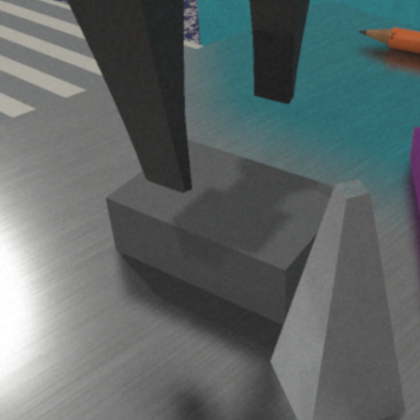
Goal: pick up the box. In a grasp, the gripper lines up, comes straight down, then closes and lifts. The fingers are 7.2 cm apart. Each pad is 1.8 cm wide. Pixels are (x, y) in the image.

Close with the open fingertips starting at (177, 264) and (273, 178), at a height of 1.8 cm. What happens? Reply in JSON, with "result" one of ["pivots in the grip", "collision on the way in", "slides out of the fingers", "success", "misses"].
{"result": "success"}
